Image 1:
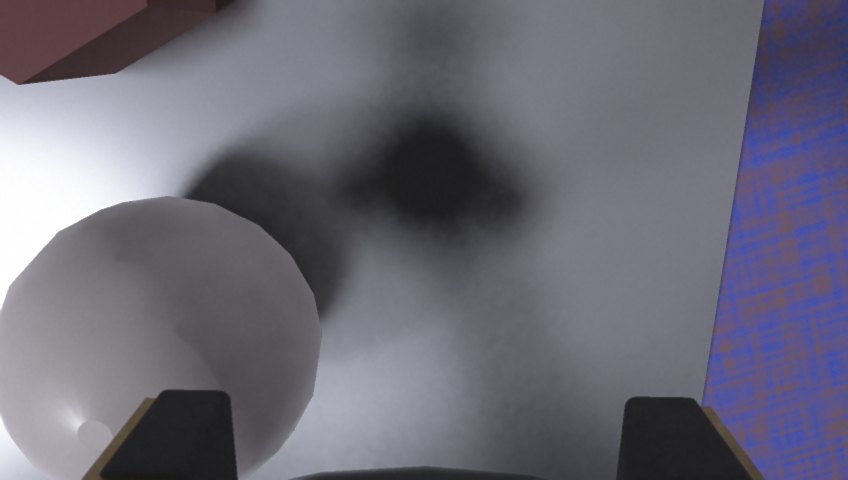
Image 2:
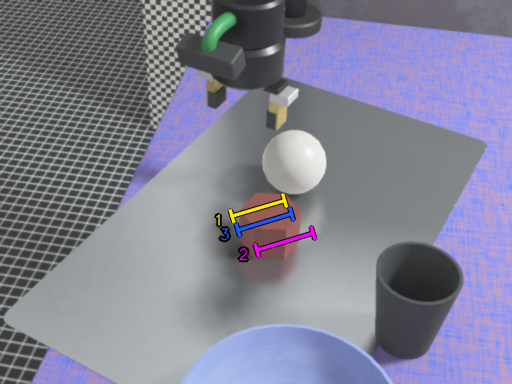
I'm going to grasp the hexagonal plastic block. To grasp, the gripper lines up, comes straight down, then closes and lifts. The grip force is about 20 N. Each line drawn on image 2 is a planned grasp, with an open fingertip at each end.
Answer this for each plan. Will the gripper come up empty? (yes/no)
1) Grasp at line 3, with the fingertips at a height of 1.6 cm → no
